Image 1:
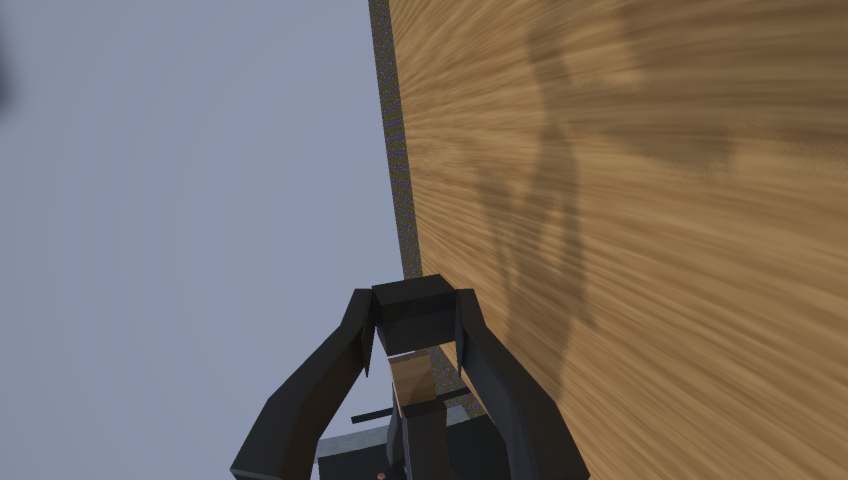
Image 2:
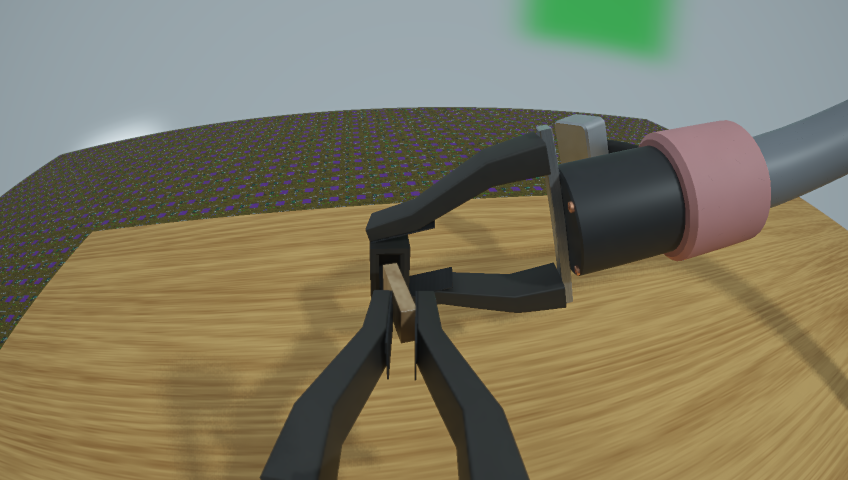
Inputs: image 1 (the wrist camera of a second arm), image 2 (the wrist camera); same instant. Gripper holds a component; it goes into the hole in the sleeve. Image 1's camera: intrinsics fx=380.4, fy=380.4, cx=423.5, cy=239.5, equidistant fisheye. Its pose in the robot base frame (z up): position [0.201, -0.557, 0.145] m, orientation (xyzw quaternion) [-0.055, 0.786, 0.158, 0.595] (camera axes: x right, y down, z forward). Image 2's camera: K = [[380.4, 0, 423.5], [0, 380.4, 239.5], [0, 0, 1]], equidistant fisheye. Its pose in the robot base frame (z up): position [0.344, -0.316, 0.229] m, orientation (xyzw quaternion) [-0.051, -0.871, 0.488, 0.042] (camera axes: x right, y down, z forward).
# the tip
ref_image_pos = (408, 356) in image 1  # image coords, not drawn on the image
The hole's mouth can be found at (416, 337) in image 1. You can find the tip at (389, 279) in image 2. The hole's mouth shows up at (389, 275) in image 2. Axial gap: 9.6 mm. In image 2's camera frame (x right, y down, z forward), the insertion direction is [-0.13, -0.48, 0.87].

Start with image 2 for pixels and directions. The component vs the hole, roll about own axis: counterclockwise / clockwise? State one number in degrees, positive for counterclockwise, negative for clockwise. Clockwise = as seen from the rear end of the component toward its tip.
1.2

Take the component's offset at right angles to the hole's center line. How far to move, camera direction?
4 mm away from the camera.

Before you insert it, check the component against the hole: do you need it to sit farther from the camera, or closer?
Farther

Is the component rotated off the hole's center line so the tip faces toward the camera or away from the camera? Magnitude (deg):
toward, 3.4°

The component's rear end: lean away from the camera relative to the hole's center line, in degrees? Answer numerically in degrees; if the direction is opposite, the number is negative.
3.4

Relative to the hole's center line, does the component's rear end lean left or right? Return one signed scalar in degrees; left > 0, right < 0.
-9.9

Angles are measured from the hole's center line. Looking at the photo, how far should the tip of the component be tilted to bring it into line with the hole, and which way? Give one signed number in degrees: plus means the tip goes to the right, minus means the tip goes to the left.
9.9°

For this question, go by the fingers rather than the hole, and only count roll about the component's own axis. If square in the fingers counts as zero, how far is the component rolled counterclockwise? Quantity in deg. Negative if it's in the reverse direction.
-0.7

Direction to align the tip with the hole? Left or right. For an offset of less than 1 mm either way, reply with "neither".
neither

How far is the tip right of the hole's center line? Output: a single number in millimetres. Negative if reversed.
0

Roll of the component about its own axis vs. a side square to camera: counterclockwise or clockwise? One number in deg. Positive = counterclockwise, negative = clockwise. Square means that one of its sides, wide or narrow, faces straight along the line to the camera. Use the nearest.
-16.2
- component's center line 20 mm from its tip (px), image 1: (415, 393)
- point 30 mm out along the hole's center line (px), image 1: (420, 389)
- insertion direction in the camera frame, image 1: [-0.06, -0.95, -0.30]
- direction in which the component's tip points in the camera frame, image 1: [-0.15, -0.98, -0.15]
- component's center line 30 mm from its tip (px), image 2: (407, 323)
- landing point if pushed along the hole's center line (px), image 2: (388, 268)
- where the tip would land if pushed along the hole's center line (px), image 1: (406, 338)

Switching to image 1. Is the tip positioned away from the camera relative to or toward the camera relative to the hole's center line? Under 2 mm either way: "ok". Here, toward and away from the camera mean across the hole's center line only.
ok

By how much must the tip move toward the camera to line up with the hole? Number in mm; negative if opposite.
-1
